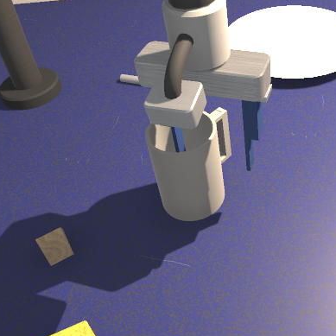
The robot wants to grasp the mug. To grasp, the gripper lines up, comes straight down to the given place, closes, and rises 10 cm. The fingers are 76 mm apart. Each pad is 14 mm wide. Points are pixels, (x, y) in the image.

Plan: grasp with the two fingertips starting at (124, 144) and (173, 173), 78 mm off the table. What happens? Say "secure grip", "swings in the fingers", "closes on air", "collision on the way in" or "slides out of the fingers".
collision on the way in
